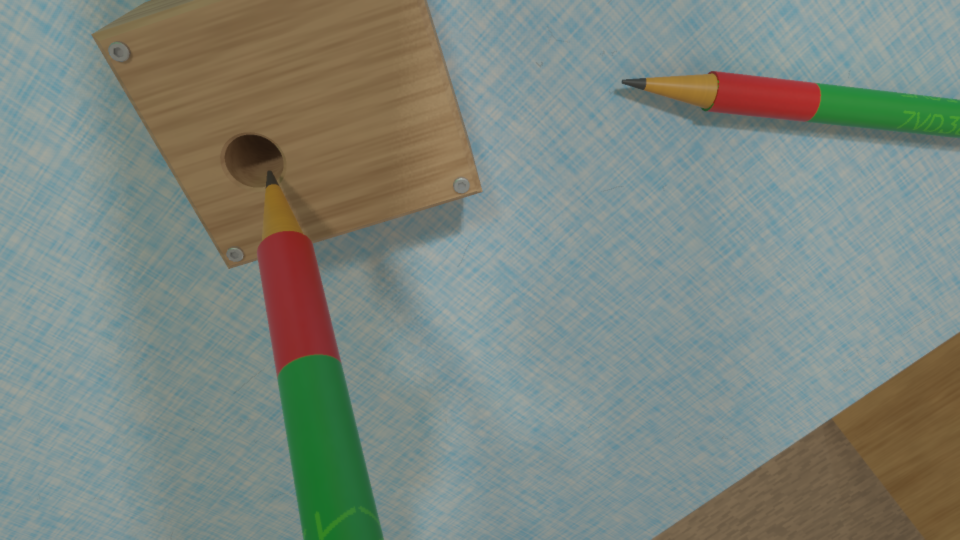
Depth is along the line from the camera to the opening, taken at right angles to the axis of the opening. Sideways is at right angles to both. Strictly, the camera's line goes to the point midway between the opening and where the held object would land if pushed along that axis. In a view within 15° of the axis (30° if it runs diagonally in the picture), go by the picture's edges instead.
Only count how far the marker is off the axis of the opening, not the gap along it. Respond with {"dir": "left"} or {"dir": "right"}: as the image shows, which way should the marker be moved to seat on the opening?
{"dir": "left"}
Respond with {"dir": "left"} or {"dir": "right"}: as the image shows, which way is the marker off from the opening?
{"dir": "right"}
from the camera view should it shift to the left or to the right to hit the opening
to the left
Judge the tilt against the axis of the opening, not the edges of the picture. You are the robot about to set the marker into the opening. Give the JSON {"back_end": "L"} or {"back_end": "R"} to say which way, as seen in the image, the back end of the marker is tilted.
{"back_end": "R"}
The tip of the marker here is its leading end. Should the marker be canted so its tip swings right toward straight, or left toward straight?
Right
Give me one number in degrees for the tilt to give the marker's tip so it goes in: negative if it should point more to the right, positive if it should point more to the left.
-19°
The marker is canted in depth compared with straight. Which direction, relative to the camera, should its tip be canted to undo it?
Away from the camera
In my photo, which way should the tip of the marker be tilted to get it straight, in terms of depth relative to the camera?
Away from the camera
